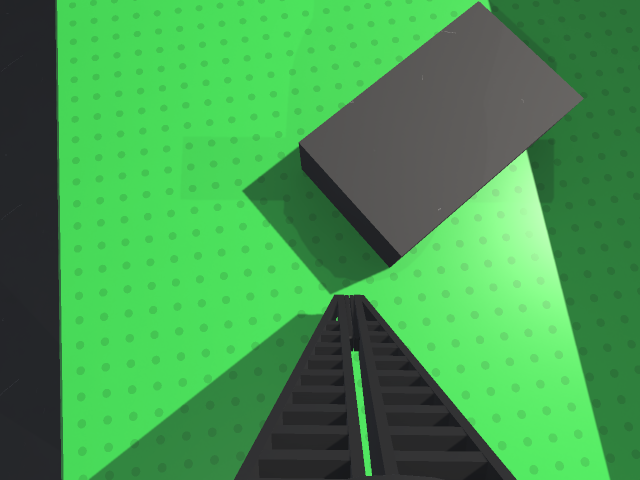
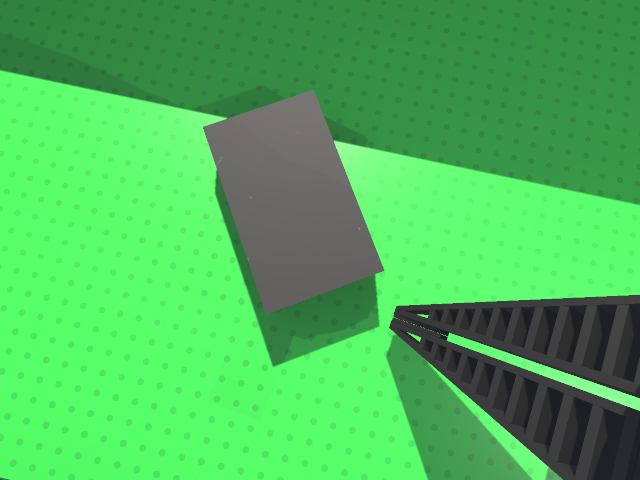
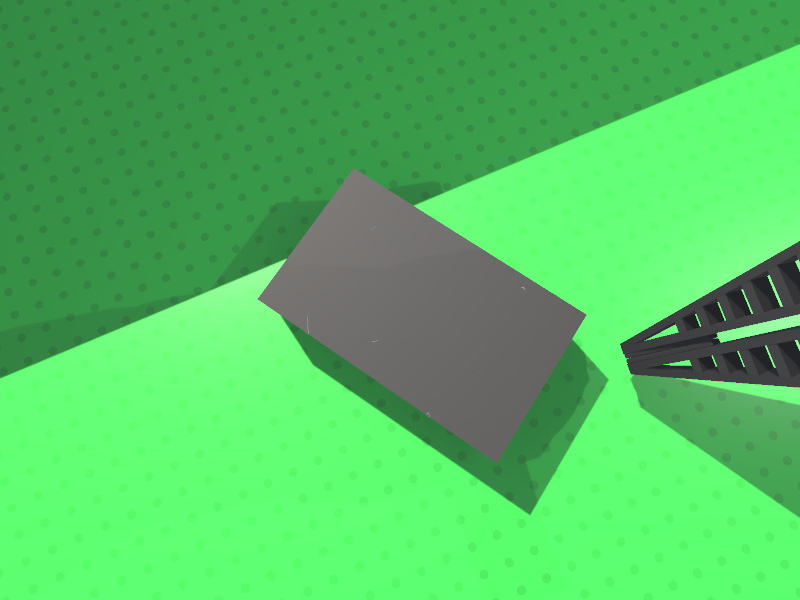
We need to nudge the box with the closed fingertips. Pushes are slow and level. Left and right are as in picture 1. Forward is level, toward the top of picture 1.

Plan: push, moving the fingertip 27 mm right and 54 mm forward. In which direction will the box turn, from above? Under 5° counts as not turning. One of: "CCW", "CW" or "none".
none

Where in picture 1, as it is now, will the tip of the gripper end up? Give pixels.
(417, 161)

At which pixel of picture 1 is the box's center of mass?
(433, 136)

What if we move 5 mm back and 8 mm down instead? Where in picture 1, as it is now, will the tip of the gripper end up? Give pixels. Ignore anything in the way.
(347, 315)

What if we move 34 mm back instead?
(350, 401)

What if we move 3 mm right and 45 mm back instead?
(360, 433)

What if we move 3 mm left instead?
(341, 301)

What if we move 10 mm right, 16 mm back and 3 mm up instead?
(379, 348)
